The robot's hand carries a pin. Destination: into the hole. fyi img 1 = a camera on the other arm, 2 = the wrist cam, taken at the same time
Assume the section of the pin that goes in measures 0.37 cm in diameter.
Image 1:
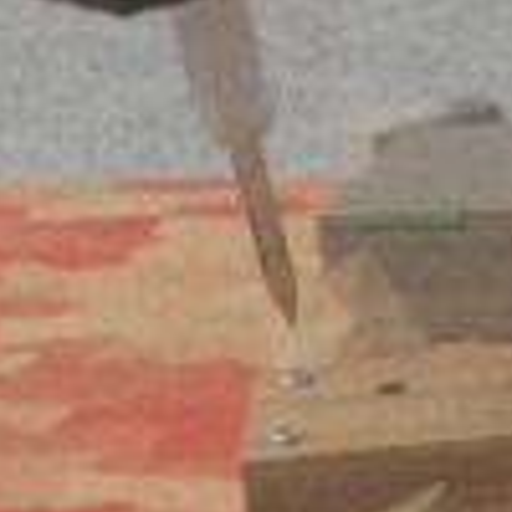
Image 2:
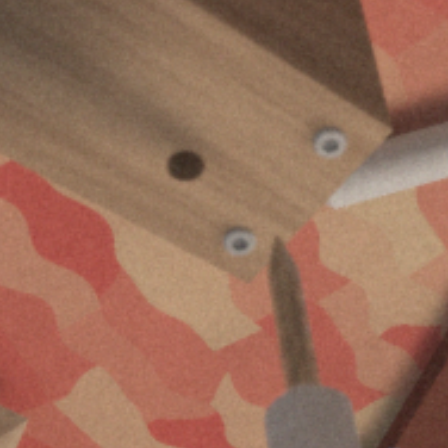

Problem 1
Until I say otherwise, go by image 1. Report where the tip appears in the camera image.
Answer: [294, 330]

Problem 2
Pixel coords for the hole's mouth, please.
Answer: [394, 388]

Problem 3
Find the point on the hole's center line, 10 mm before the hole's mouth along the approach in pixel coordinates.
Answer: [383, 309]

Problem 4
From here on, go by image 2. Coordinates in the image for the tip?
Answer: [276, 237]

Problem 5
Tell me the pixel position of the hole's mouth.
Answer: [185, 166]

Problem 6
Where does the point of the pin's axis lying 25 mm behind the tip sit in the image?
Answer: [307, 412]

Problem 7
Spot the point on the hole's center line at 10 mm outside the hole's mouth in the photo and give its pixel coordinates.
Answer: [184, 217]

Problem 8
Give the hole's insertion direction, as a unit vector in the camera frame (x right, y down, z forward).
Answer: [-0.11, -0.55, 0.83]

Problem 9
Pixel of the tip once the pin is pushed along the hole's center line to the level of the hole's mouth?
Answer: [272, 186]

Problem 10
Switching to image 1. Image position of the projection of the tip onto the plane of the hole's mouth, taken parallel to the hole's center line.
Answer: [305, 408]

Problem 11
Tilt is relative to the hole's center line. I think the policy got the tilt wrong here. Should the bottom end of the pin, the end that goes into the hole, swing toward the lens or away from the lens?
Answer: away

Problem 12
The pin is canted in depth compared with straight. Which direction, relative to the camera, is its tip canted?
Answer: Toward the camera

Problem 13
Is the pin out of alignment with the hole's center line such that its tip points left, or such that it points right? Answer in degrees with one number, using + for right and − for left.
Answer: 6

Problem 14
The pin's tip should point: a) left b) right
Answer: a

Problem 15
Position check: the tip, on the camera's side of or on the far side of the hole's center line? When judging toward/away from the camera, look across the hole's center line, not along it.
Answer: camera's side

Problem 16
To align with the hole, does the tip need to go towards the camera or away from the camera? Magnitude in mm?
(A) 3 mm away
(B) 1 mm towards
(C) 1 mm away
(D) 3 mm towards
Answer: A

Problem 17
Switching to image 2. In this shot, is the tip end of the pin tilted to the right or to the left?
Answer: It's tilted to the left.

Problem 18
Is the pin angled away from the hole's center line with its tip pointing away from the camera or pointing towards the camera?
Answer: towards

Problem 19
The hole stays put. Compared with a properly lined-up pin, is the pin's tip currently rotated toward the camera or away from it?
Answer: The tip is rotated 6° toward the camera.
